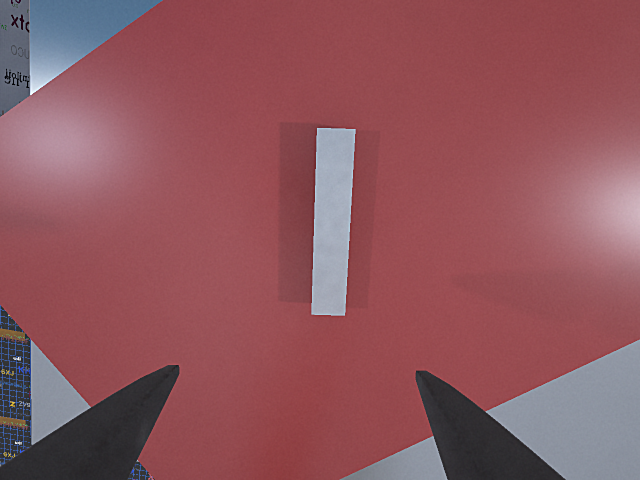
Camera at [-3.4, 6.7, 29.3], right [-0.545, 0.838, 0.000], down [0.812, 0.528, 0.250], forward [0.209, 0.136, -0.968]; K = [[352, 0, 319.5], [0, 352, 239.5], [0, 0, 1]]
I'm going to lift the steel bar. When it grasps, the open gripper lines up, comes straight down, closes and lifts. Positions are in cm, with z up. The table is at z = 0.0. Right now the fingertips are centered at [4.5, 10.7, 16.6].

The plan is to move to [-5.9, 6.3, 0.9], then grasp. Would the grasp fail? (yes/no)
yes

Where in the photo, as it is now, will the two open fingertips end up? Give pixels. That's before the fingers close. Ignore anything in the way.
[270, 116] and [397, 119]

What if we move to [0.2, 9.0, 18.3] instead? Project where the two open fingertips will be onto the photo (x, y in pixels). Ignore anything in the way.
[174, 277] and [465, 284]

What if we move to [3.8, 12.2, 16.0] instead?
[223, 363] and [448, 368]
